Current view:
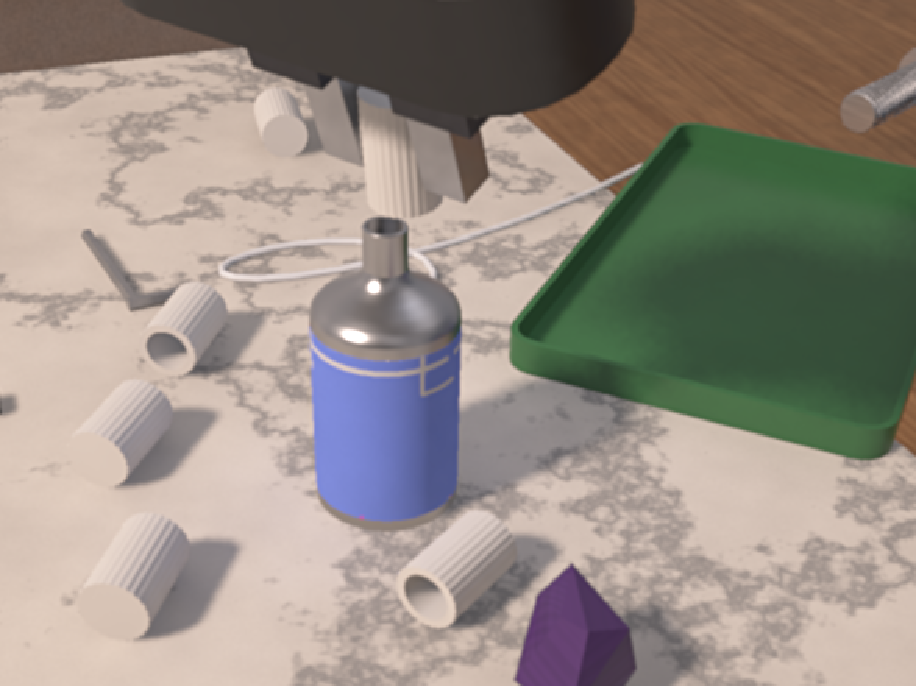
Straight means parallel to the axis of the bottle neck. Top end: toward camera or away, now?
toward

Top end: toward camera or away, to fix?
away

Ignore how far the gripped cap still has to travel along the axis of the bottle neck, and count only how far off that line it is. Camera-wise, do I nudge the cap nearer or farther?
farther

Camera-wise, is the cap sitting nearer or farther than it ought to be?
nearer

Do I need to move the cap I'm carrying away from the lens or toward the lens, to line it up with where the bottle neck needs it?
I need to move it away from the lens.

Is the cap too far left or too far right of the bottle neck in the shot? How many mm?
Right, 5.6 mm

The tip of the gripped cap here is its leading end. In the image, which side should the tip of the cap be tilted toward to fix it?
Left

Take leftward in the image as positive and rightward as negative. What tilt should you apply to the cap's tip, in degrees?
4°
